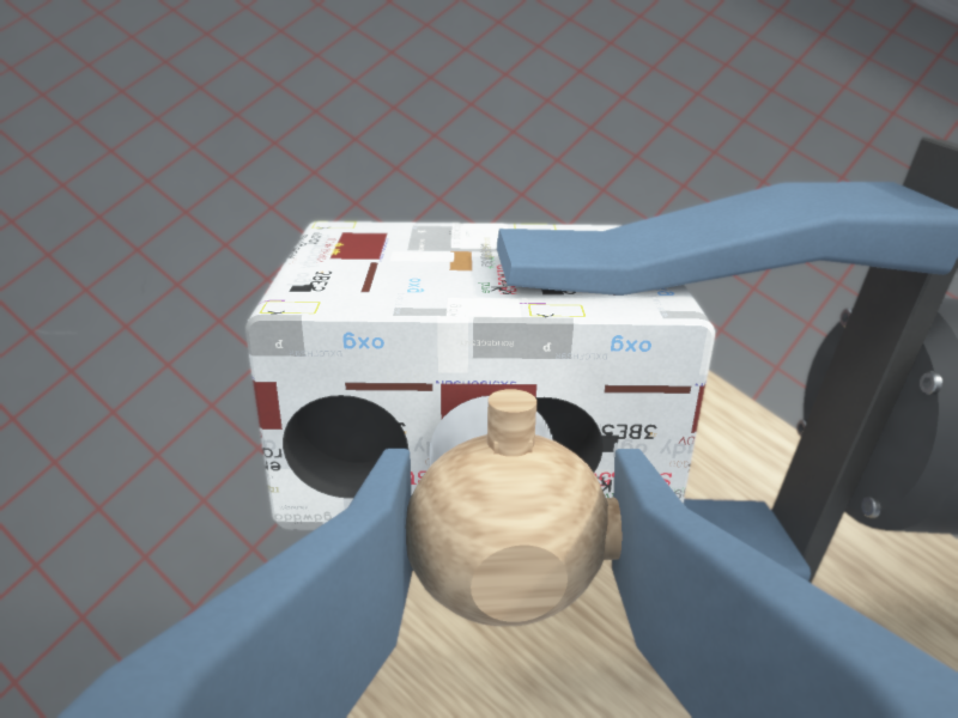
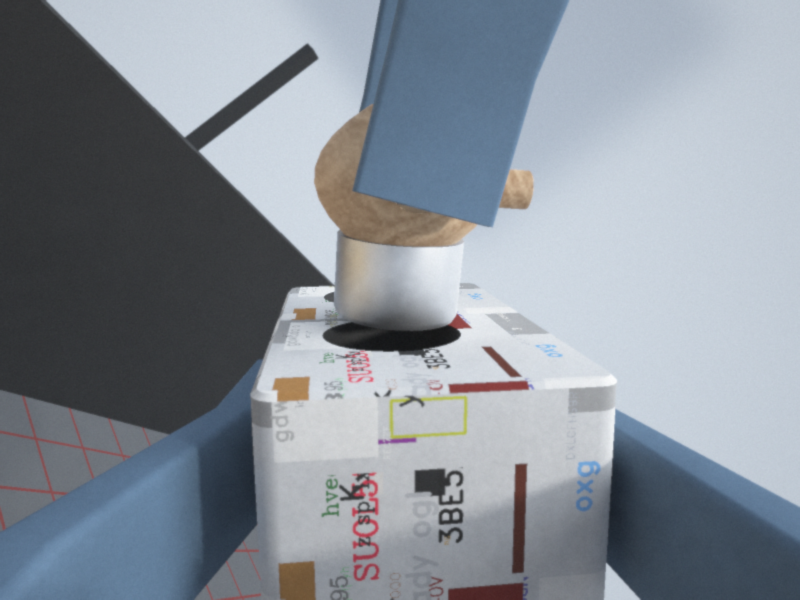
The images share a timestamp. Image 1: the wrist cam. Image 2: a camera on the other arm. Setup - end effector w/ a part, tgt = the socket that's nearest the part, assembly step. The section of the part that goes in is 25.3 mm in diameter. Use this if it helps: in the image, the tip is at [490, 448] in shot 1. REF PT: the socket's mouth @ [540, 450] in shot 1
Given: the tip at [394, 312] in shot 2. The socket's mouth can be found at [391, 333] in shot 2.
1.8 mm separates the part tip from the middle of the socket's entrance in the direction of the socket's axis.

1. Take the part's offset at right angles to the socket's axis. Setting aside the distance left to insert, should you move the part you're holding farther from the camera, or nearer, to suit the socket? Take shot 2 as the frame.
Nearer

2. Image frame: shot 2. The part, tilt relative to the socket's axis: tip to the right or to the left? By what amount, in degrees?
5° left

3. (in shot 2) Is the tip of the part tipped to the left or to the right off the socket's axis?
left

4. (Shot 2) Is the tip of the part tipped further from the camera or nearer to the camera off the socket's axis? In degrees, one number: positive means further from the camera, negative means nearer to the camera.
4

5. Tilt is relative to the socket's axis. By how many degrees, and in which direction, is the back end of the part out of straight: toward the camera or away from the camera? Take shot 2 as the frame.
4°, toward the camera

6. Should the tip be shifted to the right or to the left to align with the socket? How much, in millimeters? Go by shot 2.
1 mm left
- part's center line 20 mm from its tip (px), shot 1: [502, 505]
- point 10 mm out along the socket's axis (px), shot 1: [545, 480]
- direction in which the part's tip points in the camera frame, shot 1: [-0.09, -0.40, 0.91]
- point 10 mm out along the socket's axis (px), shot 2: [391, 281]
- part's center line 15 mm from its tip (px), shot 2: [400, 240]
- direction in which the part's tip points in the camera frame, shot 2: [-0.07, 0.97, 0.25]
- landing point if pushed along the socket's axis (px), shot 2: [394, 320]
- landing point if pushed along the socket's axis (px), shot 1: [490, 443]
